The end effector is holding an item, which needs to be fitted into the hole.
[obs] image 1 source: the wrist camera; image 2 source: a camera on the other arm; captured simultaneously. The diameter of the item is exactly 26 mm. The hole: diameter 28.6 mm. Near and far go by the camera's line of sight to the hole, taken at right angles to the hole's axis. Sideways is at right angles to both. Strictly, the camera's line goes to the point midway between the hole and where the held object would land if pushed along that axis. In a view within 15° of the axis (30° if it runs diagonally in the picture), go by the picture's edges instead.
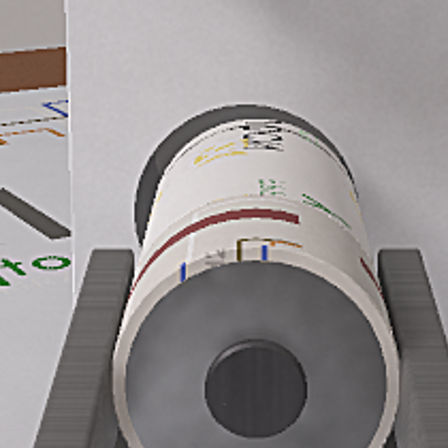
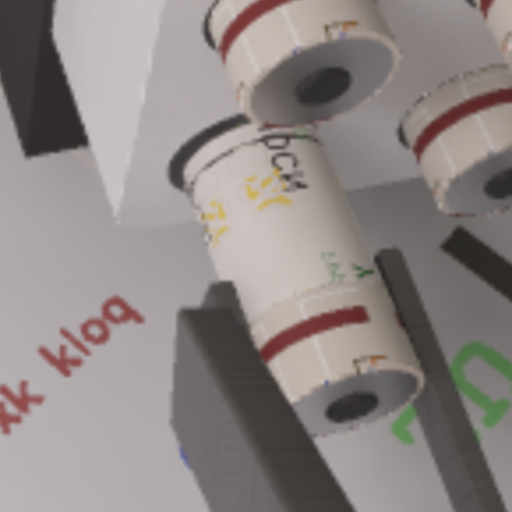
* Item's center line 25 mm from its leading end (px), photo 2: (298,275)
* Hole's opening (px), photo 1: (246,214)
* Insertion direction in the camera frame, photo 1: [0.00, -0.18, 0.98]
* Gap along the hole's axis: 1.2 mm
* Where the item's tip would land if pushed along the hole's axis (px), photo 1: (256,215)
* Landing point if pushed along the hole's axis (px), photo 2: (248,152)
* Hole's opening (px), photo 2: (242,153)
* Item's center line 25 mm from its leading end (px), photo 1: (256,287)
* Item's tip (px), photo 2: (250,157)
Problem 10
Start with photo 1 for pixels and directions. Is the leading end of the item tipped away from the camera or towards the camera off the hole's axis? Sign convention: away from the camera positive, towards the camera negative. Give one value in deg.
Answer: 0
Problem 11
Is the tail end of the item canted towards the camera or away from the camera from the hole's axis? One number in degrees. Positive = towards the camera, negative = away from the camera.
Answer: 0
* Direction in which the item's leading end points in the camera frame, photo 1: [0.00, -0.18, 0.98]
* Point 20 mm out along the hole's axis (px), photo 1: (245,266)
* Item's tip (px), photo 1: (256,218)
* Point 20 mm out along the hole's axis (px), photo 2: (279,245)
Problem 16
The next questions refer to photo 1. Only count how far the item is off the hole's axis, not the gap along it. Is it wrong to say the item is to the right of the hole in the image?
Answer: No
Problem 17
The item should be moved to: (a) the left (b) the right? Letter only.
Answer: a
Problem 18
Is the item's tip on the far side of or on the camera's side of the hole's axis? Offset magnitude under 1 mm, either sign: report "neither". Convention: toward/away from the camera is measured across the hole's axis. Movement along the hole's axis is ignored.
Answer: neither
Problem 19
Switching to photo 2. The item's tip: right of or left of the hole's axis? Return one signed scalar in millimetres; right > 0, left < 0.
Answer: 1.1
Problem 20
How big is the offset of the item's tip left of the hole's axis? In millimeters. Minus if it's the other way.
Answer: -1.1
